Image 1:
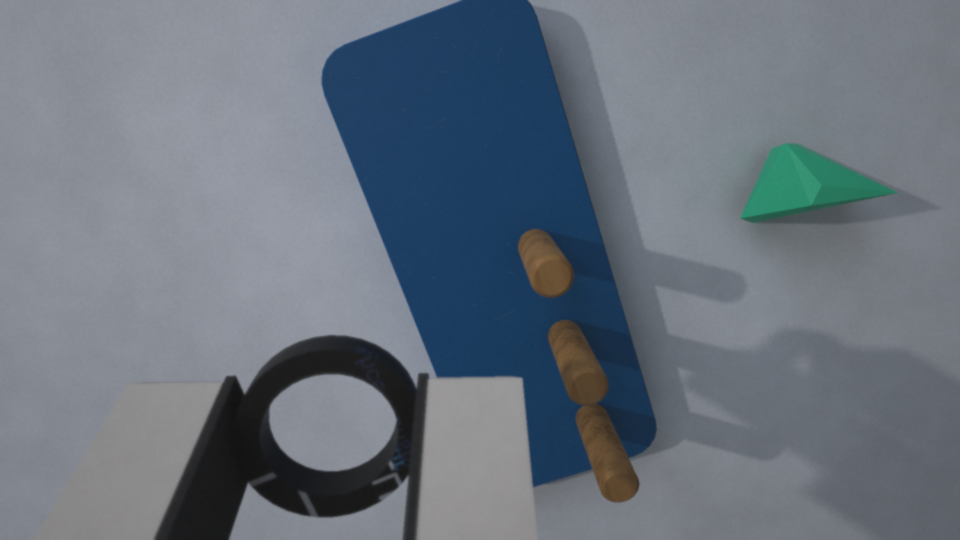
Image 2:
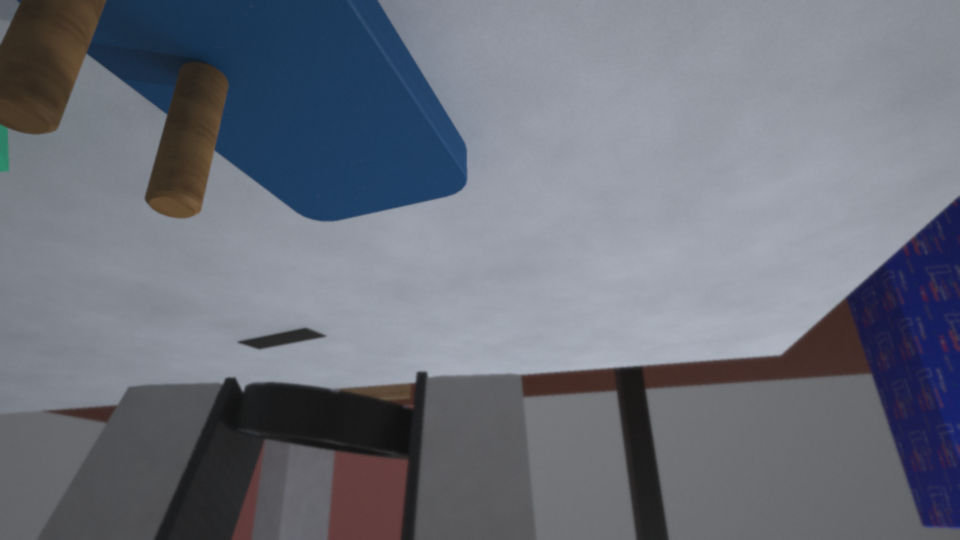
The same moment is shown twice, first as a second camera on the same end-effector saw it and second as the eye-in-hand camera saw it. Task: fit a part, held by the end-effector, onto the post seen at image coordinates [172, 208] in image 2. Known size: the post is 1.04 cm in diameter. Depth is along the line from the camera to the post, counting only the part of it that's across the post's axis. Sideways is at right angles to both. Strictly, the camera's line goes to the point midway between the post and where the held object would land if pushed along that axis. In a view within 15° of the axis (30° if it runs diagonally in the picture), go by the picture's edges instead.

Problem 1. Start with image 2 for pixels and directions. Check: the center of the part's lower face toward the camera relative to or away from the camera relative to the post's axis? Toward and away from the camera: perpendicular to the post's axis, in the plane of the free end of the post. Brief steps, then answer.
Image 2: leading end at (337, 402), post at (172, 208)
Image 1: leading end at (334, 415), post at (552, 277)
Let g be the gap along the axis, d the offset away from image 2's camera, and s the offset to the right in image 2
s ≈ 31.8 mm
In image 2 it looks 23.5 mm out along the axis: 0.89 g + 0.46 d - 0.06 s = 23.5
In image 1 it looks -40.7 mm across the axis (right is positive): 0.81 d - 0.58 s = -40.7
Solving: g = 42.7 mm, d = -27.5 mm
Final answer: toward

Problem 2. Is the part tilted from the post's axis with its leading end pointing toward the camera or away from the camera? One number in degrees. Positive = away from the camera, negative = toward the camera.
-5

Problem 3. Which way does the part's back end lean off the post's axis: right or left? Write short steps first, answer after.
Leading end at (337, 402)
10 mm back along its center line: (321, 470)
If it were straight, that would be at (331, 471)
The difference has a component of 9.1 px left
At about 6.9 px/mm, that's 9.1 / 6.9 = 1.3 mm
Its back end leans asin(1.3 / 10) = 7° that way, so its leading end points right
Final answer: left
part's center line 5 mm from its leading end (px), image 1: (331, 431)
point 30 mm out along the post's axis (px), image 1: (576, 321)
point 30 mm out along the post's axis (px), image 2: (137, 348)
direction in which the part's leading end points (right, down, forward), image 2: [0.13, -0.91, 0.39]
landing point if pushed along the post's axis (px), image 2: (356, 171)
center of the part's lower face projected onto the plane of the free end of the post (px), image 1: (380, 322)
